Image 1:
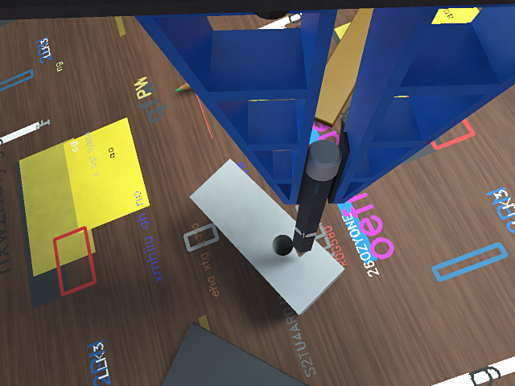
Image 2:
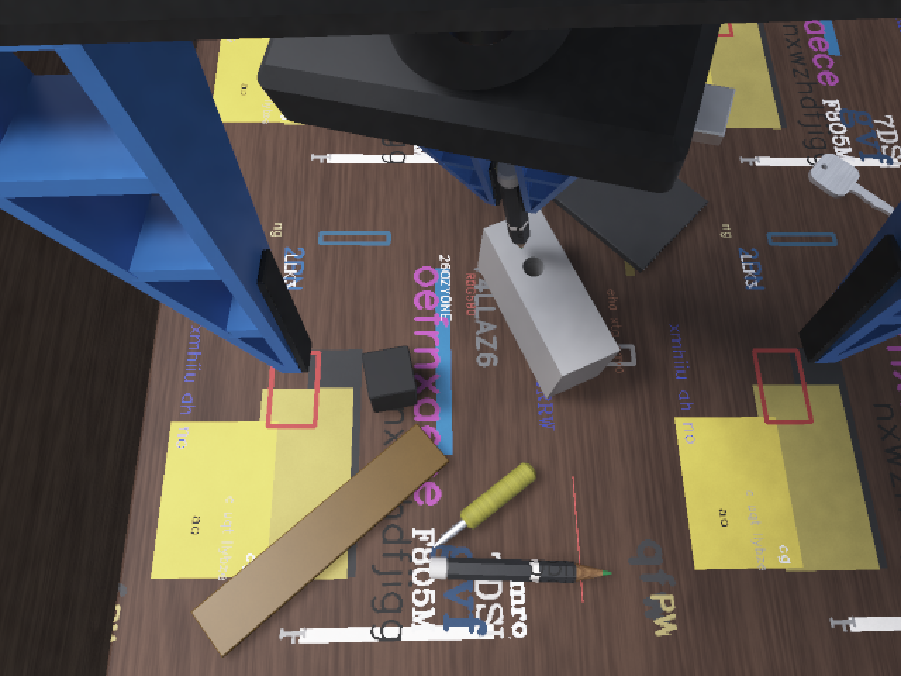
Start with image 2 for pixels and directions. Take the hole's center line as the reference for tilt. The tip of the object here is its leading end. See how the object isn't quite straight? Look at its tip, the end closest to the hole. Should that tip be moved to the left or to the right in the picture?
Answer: Left

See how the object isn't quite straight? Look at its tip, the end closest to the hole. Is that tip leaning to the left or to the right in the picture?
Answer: Right

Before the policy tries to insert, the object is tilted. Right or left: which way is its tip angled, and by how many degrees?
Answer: Right, 8 degrees

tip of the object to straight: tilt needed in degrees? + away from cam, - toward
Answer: -12°

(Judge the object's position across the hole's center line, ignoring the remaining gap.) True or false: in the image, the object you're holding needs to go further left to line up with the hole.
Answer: False

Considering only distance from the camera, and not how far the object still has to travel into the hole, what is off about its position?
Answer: It is too far from the camera

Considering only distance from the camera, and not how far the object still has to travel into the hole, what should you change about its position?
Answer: Move it closer to the camera
